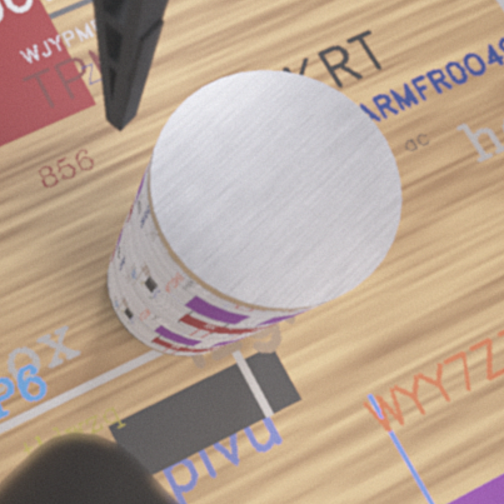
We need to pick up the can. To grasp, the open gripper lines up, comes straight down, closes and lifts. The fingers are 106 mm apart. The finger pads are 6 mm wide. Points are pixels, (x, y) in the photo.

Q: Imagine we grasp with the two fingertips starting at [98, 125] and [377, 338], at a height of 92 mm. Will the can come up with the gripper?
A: Yes.
